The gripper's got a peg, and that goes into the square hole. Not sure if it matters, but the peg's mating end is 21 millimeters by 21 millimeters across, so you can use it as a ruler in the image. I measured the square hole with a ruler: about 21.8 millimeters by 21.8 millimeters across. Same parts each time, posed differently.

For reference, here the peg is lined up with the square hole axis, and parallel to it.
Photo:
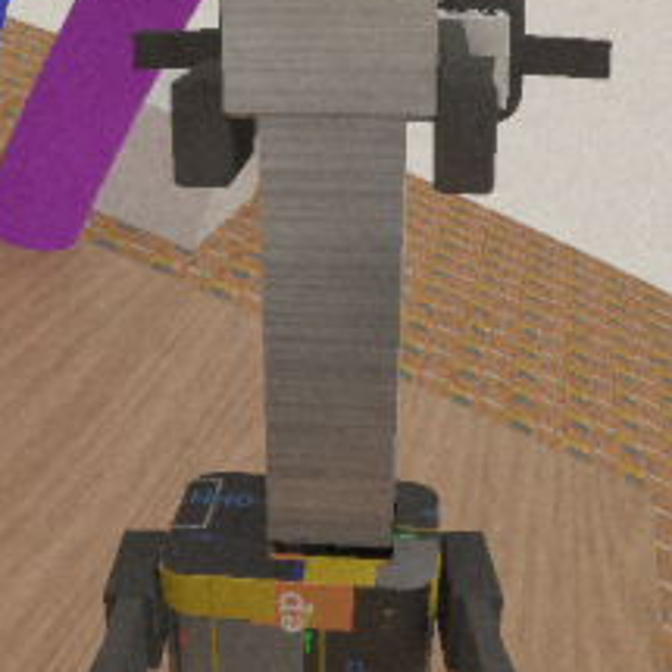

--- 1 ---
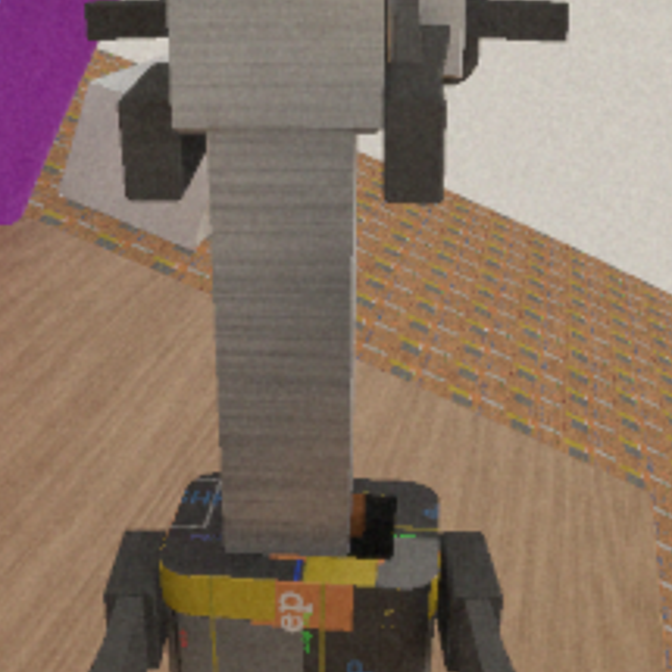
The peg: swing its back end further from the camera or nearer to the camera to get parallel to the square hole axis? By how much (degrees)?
0.0°
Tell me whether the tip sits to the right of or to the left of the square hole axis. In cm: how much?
Left, 0.8 cm
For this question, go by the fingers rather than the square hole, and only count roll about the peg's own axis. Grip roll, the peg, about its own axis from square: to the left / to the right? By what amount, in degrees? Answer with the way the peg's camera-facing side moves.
0.0°
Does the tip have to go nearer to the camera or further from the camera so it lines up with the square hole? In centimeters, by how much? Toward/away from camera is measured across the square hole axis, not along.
0.0 cm
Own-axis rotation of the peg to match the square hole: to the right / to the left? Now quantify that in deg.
Left, 1.8°
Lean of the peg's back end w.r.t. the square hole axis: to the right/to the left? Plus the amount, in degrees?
0.0°

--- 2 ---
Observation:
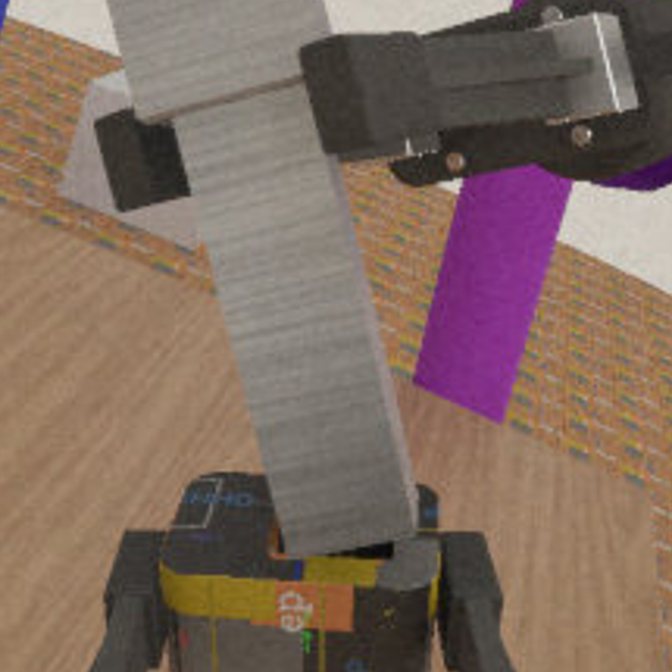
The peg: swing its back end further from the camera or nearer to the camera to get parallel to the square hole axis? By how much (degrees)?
Nearer, 13.3°
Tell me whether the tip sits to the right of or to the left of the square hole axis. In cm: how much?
Right, 0.4 cm
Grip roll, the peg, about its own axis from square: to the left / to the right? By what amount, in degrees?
Right, 26.7°
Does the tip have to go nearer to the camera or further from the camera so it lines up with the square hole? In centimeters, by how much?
Further, 0.9 cm
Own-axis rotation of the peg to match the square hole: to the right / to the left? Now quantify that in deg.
Left, 1.2°
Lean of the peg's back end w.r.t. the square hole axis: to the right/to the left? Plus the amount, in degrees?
Left, 14.3°

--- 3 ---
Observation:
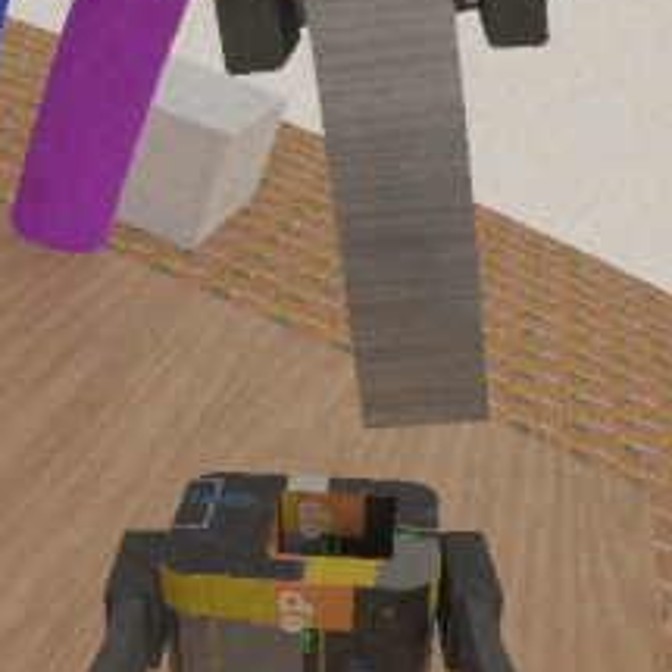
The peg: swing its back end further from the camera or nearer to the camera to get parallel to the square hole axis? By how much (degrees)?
Further, 3.4°
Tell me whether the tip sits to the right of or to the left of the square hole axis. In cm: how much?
Right, 1.5 cm
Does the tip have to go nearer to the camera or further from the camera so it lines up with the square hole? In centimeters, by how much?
Nearer, 0.7 cm
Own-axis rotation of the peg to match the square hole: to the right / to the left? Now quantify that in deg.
0.0°
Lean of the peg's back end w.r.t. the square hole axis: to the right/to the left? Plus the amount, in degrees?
Left, 7.4°

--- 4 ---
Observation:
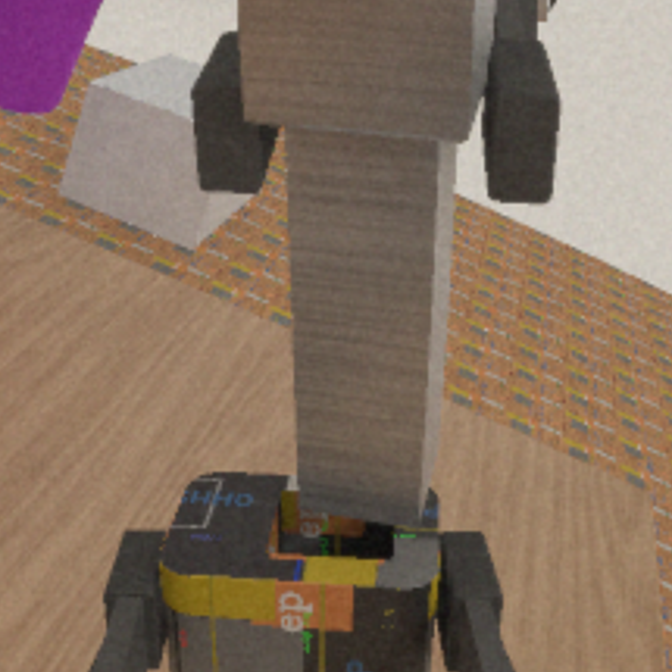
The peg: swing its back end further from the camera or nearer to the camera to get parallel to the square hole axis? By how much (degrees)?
Further, 12.6°
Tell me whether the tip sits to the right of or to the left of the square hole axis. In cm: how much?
Right, 0.6 cm
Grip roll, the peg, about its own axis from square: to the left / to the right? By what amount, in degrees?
Left, 8.7°
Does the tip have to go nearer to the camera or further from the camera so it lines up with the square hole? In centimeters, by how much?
Nearer, 0.4 cm
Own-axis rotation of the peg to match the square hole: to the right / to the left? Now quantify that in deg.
Right, 8.7°
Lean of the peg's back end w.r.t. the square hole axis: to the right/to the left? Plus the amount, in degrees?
Left, 0.5°

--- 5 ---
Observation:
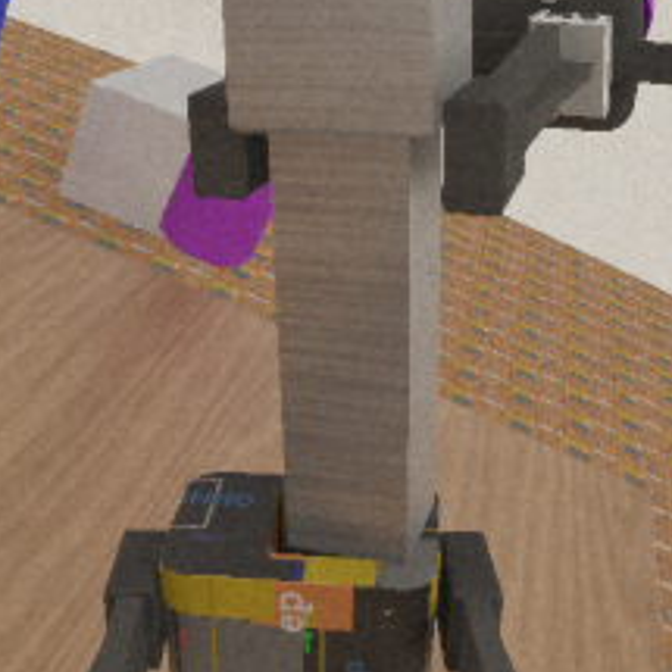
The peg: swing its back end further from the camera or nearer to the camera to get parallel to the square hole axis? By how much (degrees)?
Further, 1.1°
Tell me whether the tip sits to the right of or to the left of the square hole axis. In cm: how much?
Right, 0.5 cm
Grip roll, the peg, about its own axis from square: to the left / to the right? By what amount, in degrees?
0.0°
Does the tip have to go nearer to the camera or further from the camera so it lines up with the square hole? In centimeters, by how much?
Further, 0.1 cm
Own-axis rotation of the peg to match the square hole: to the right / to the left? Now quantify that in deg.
Right, 12.7°
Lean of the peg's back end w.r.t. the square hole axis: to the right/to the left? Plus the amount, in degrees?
Left, 1.6°

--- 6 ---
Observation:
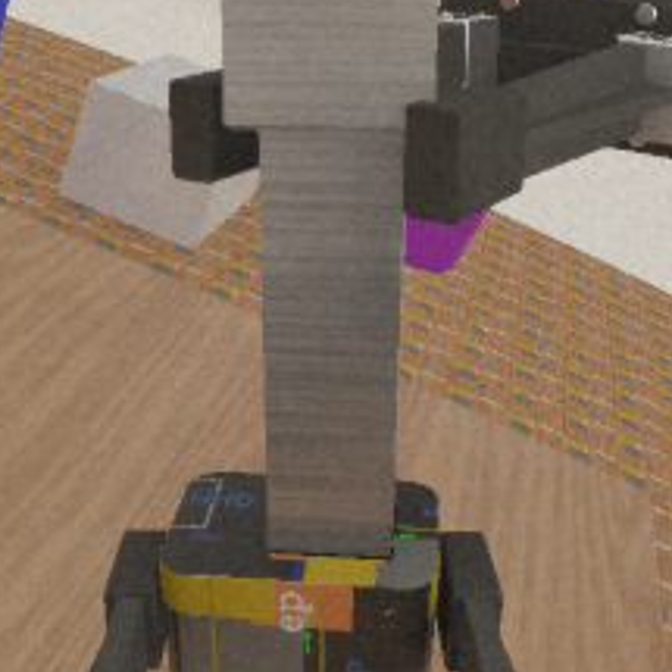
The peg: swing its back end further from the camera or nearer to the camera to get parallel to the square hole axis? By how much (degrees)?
0.0°
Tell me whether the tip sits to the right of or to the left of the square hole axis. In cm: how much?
0.0 cm
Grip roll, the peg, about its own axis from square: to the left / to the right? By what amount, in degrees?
Right, 27.8°
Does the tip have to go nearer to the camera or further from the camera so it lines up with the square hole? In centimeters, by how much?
0.0 cm
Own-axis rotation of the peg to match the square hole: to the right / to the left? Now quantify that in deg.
0.0°
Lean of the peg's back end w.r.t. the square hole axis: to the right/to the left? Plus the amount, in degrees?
0.0°

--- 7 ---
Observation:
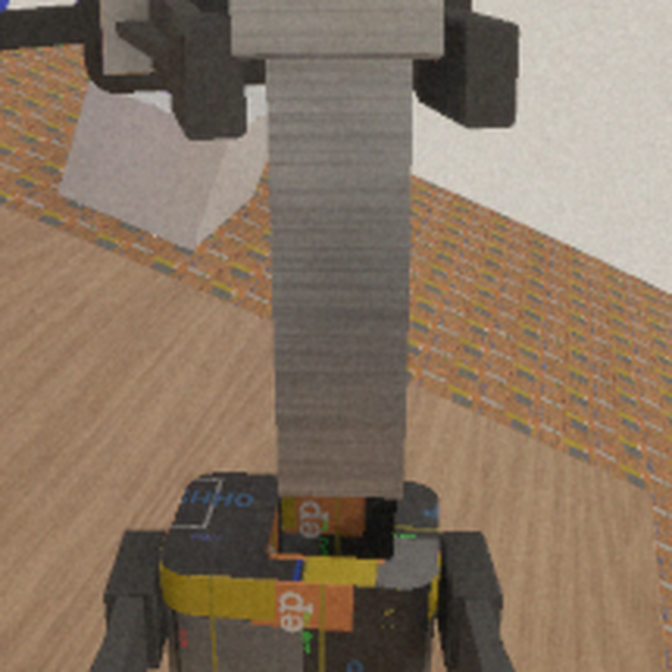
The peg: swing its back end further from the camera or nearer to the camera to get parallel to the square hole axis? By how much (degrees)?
0.0°
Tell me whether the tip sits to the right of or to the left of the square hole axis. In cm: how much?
Right, 0.1 cm
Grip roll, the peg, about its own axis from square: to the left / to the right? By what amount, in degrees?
Left, 15.8°
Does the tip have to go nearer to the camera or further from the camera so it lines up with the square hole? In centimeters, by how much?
Nearer, 0.2 cm
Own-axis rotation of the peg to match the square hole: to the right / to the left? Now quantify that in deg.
Left, 2.4°
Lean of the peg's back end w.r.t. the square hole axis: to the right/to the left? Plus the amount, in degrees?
Left, 0.6°
